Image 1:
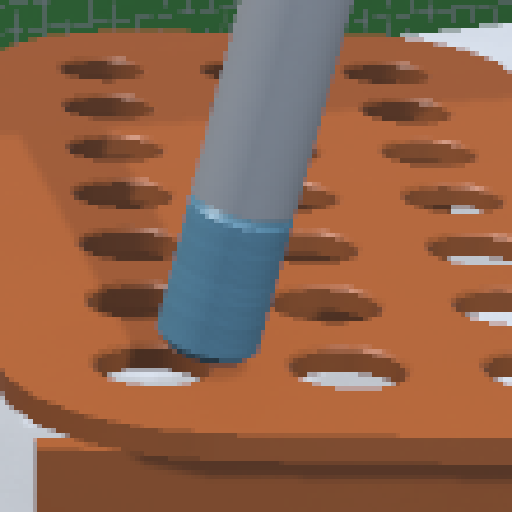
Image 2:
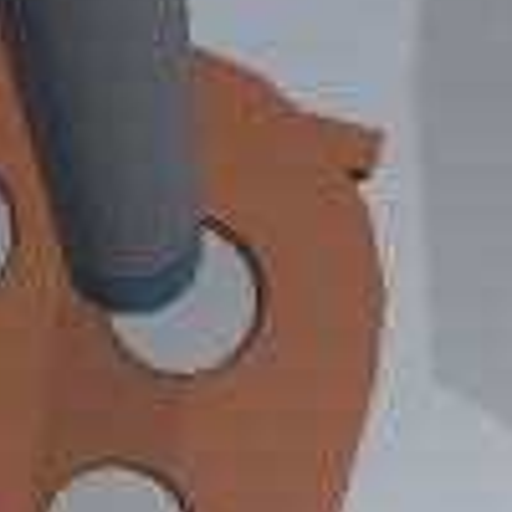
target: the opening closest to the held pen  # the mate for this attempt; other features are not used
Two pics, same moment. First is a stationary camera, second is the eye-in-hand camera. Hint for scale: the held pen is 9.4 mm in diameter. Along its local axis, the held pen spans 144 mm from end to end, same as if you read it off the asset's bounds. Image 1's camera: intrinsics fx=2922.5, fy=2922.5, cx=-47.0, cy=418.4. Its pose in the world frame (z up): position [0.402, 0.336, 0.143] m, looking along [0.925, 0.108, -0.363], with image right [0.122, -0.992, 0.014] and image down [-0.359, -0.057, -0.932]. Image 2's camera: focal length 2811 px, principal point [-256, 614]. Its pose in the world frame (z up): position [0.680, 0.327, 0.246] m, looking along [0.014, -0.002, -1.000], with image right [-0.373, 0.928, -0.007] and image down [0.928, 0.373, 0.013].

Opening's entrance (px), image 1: [153, 363]
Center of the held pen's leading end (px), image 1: [204, 347]
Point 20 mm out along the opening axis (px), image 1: [161, 151]
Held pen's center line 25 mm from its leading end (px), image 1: [273, 87]
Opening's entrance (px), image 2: [184, 295]
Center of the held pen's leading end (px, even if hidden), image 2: [133, 251]
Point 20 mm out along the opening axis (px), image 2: [233, 263]
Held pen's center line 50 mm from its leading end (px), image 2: [95, 34]
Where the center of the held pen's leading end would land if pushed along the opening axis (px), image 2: [129, 255]
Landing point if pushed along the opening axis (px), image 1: [203, 371]

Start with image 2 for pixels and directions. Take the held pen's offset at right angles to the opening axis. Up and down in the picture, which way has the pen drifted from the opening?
Up

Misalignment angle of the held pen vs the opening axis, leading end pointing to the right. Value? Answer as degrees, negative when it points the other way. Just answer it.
10

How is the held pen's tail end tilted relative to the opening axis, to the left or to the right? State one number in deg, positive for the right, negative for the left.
-10

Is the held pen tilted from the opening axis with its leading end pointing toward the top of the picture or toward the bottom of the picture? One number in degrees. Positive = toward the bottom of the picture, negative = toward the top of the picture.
6

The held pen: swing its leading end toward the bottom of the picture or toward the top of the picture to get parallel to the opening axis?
Up

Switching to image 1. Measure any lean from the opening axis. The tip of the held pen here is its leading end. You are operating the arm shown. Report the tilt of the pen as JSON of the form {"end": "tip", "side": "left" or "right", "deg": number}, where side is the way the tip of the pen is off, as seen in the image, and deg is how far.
{"end": "tip", "side": "left", "deg": 11}

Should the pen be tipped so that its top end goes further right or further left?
left

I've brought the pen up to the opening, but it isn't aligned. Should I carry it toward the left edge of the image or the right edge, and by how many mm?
The left edge, 5 mm

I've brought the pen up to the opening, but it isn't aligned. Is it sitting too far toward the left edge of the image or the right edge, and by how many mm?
The right edge, 5 mm
